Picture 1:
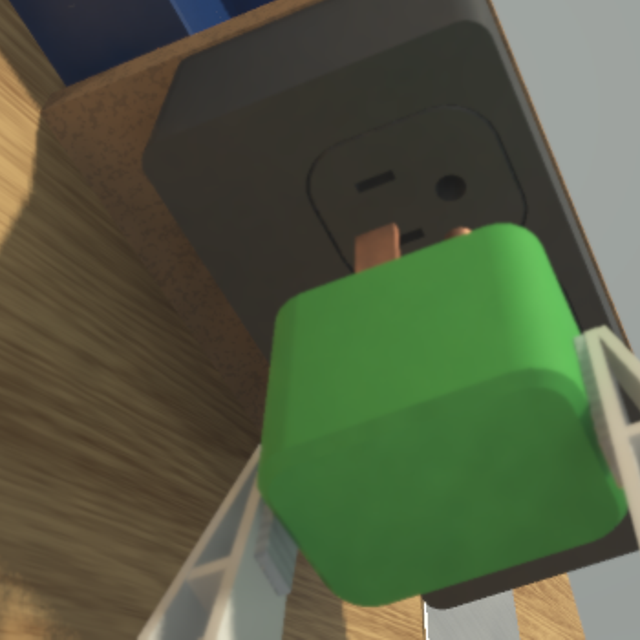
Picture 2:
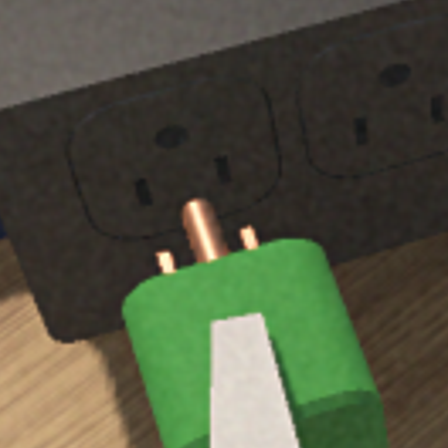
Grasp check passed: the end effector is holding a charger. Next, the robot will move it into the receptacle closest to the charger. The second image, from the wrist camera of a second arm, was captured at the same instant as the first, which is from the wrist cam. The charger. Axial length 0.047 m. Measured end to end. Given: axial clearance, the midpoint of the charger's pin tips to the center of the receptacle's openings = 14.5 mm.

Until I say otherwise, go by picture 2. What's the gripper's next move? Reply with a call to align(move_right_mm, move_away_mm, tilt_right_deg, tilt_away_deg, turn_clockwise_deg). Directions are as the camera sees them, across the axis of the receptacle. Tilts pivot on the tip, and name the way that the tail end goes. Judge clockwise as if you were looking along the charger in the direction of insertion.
align(0.0, 0.1, 0, 0, 0)
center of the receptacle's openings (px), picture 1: (418, 200)
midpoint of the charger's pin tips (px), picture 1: (423, 251)
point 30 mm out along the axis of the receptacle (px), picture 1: (429, 318)
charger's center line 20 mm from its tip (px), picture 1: (432, 339)
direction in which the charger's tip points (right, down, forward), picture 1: [-0.05, -0.47, 0.88]
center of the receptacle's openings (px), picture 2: (178, 161)
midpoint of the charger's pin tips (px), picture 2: (202, 231)
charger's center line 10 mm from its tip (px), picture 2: (220, 283)
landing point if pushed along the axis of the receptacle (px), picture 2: (177, 160)
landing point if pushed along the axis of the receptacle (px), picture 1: (418, 200)
